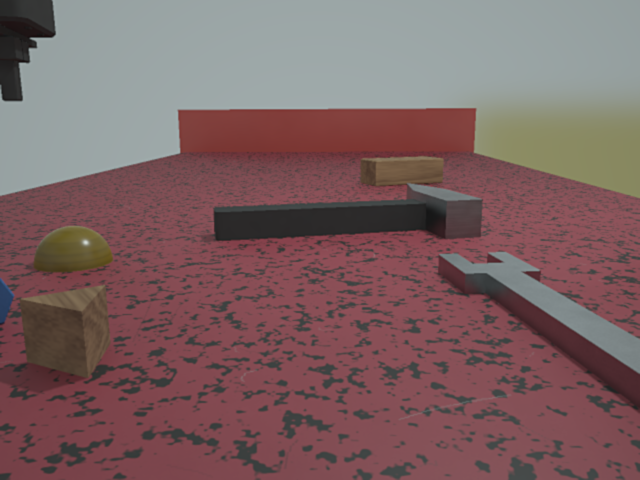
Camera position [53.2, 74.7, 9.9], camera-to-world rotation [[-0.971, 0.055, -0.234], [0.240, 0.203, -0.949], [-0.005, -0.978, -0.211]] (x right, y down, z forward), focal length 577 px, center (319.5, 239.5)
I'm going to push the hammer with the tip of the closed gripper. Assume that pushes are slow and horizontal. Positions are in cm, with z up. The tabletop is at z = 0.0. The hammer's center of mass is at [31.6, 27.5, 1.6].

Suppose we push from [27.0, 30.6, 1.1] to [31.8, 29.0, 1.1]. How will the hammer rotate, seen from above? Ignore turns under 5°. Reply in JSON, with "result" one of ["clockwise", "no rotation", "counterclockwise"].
{"result": "clockwise"}
